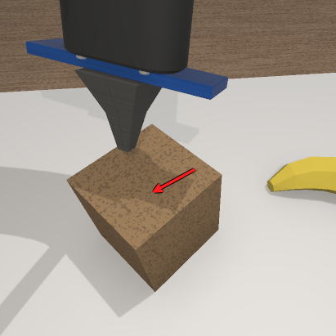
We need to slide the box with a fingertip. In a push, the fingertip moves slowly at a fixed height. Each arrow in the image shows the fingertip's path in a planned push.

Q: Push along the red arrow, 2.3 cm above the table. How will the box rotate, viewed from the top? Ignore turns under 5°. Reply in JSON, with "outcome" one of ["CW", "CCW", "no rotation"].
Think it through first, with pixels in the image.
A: The push goes from [193, 170] to [154, 191].
In the image, it goes mostly left.
The center of mass is at [153, 208]. Projected to the push's height, it's at [156, 219].
The push's line passes above the center of mass.
Pushing left, above the center of mass, turns it counterclockwise.
Answer: {"outcome": "CCW"}
